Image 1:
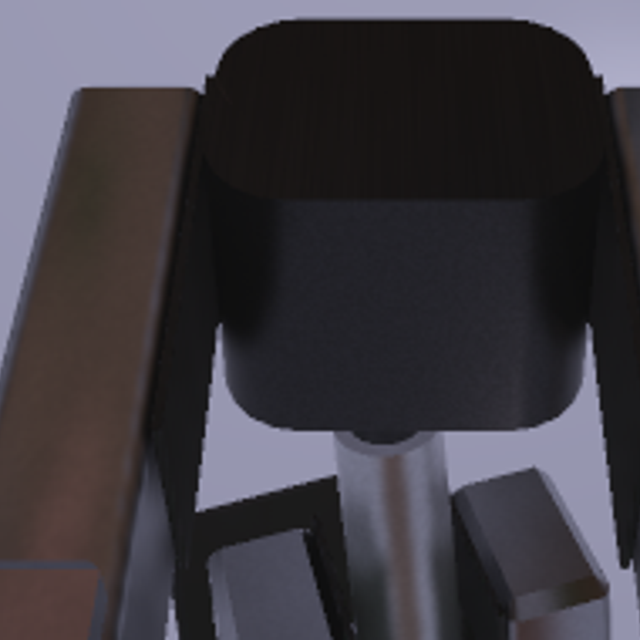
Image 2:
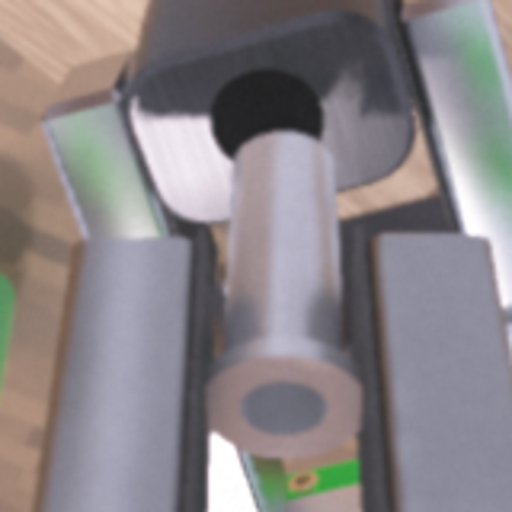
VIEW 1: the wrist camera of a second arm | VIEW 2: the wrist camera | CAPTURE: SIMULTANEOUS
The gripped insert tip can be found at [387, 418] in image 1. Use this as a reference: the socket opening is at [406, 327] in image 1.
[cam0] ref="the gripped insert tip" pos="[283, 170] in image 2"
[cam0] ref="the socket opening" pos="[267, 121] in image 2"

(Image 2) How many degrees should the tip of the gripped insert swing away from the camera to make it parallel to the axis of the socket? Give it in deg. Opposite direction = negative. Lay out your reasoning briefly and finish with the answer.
If it were straight, the gripped insert would be seen about 29° from end-on
It's seen about 44° from end-on
Its back end leans 44 - 29 = 15° away from the camera, so its tip points toward the camera
Final answer: 15
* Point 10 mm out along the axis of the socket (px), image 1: [406, 397]
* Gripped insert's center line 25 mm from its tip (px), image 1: [407, 619]
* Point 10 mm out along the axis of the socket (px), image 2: [266, 162]
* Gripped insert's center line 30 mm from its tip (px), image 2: [283, 400]
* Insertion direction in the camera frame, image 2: [0.01, -0.39, 0.92]
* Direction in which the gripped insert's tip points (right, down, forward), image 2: [0.02, -0.61, 0.79]
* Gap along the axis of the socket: 13.3 mm
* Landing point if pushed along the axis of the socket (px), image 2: [282, 116]
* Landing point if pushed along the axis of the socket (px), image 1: [386, 326]
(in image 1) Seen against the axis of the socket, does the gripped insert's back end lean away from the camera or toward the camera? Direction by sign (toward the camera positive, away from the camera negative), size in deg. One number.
14
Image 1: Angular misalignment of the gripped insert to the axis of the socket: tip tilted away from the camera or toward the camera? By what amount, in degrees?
Away, 14°
